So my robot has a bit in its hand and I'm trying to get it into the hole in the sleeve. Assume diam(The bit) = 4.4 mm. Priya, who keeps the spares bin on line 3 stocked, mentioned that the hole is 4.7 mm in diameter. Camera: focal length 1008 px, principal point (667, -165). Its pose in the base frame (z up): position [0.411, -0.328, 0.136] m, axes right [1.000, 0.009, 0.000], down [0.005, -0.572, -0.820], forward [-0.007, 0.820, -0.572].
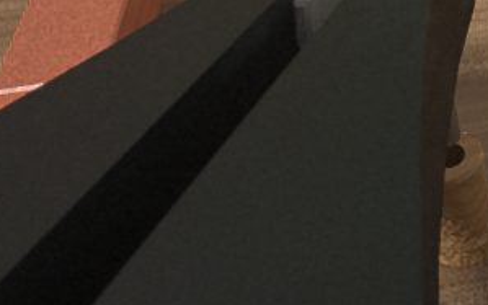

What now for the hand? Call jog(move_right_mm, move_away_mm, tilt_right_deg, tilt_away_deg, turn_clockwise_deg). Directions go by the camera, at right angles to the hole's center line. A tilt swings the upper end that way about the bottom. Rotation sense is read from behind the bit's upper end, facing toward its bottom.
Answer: jog(0.0, -0.1, 0, 0, 0)
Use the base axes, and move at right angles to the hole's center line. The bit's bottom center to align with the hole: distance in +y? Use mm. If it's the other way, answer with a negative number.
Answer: -0.1
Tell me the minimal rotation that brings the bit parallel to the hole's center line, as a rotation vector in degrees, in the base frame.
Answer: [0, 0, 0]
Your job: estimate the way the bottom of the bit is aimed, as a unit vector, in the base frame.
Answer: [0.00, 0.00, -1.00]
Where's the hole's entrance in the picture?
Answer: (450, 155)
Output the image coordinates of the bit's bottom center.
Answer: (447, 137)
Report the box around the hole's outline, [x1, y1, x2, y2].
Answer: [435, 143, 465, 168]
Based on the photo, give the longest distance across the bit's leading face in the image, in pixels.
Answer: 23 px
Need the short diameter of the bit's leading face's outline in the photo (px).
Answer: 17 px
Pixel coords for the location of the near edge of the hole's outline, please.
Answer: (452, 167)
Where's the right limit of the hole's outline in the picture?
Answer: (465, 151)
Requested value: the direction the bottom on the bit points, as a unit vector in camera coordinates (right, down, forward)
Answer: [0.00, 0.82, 0.57]
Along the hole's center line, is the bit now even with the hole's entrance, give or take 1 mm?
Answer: no
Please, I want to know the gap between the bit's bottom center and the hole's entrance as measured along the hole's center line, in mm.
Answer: 4.3 mm
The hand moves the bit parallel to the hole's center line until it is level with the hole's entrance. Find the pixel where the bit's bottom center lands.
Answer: (450, 155)
